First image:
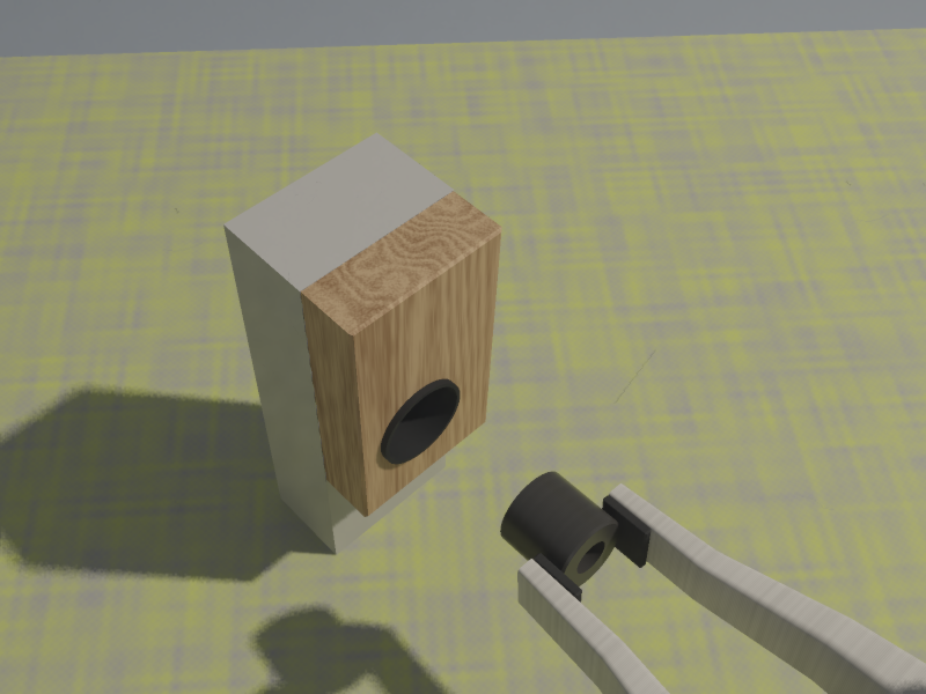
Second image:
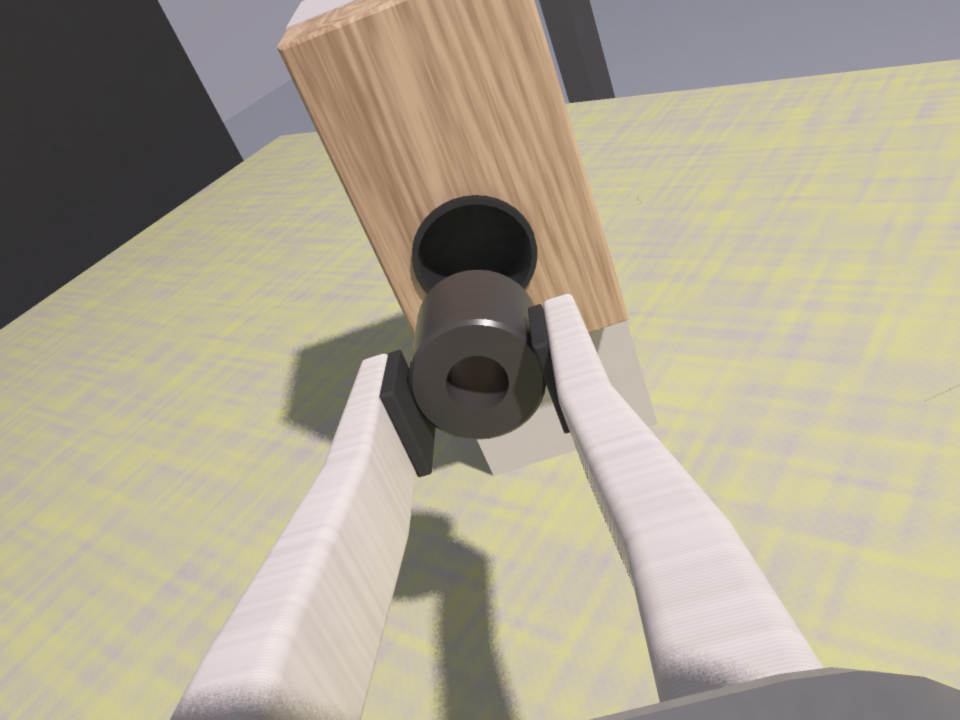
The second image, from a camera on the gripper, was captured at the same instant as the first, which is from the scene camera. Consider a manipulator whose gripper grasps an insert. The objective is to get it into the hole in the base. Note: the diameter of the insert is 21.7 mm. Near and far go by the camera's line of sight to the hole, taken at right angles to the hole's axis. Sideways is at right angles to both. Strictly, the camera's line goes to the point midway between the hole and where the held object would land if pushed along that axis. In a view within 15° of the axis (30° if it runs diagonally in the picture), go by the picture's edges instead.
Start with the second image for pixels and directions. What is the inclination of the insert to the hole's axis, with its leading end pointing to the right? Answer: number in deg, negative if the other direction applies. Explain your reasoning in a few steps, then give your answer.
Leading end at [477, 326]
20 mm back along its center line: [477, 381]
If it were straight, that would be at [486, 391]
The difference has a component of 7.4 px to the left
At about 6.36 px/mm, that's 7.4 / 6.36 = 1.2 mm
Its rear end leans asin(1.2 / 20) = 3° that way, so its leading end points to the right
So: 3

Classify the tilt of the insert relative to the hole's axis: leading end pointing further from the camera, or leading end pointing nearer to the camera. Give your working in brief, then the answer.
If it were straight, the insert would be seen about 31° from end-on
It's seen about 26° from end-on
Its rear end leans 31 - 26 = 5° nearer to the camera, so its leading end points further from the camera
So: Further

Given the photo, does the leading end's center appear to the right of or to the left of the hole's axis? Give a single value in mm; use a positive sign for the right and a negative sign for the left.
-1.4

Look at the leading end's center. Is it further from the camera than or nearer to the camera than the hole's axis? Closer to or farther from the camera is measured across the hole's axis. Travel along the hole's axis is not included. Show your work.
The second image: leading end at [477, 326], hole at [475, 258]
The first image: leading end at [531, 506], hole at [423, 424]
Let g be the gap along the axis, d the offset away from the second image's camera, and s the offset to the right in the second image
s ≈ -1.4 mm
In the second image it looks 12.1 mm out along the axis: 0.44 g + 0.9 d + 0.01 s = 12.1
In the first image it looks 34.1 mm out along the axis: 0.91 g + 0.32 d + 0.24 s = 34.1
Solving: g = 40.0 mm, d = -6.1 mm
So: Nearer

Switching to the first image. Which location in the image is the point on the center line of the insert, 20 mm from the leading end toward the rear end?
[589, 556]

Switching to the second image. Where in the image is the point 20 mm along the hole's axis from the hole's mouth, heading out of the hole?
[481, 301]

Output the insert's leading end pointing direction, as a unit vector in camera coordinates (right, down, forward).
[0.00, -0.47, 0.88]

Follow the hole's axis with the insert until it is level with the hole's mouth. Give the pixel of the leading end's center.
[465, 233]

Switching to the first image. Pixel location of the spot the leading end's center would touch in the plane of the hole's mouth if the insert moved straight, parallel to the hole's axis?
[423, 411]

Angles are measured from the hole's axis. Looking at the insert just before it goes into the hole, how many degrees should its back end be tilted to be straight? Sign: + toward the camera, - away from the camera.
-6°

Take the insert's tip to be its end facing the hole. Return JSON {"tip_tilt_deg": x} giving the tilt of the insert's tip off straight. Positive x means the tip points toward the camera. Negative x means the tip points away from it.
{"tip_tilt_deg": -6}
